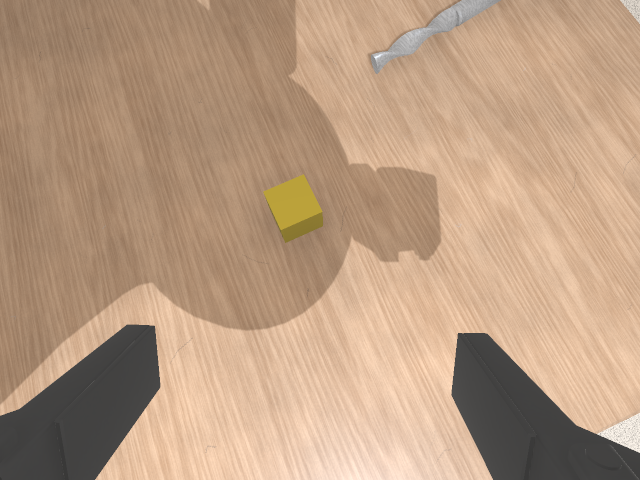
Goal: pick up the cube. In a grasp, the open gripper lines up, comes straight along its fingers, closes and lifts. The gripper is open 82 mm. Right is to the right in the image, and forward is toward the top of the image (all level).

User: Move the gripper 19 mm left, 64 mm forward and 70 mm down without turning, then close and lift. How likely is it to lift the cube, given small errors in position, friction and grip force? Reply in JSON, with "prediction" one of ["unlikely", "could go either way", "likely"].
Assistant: {"prediction": "likely"}

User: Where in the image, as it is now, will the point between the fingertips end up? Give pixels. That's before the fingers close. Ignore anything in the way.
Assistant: (276, 224)

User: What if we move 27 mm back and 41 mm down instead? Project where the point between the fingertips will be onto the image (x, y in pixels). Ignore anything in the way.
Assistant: (310, 436)

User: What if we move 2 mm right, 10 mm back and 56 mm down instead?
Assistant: (317, 384)

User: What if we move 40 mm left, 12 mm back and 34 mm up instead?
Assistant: (78, 432)

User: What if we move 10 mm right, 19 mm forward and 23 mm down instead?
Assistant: (336, 303)
